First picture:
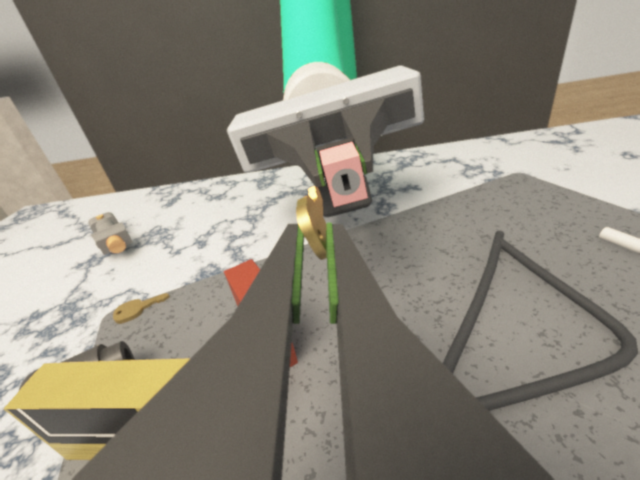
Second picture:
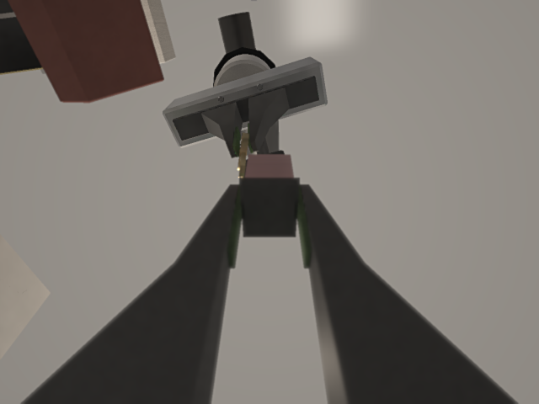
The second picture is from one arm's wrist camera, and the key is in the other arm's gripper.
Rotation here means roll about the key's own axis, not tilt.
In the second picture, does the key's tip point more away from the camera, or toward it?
Toward
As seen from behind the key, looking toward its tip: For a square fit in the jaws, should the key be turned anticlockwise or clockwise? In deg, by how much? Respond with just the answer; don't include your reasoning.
Clockwise, 26.6°
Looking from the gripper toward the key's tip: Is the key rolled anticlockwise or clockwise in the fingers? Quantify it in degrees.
Anticlockwise, 26.6°
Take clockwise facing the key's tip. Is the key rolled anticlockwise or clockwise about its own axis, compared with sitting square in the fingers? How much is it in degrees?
Clockwise, 26.6°
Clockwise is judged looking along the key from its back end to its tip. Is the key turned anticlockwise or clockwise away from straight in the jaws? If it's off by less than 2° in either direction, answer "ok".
Anticlockwise
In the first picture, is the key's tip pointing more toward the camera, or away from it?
Away
